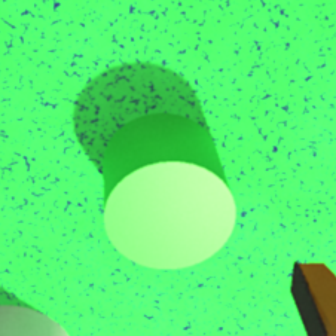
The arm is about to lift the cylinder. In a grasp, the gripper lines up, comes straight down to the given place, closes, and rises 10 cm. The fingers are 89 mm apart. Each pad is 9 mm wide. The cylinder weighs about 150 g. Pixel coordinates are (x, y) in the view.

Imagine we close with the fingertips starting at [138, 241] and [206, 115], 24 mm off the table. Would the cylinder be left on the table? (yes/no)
no
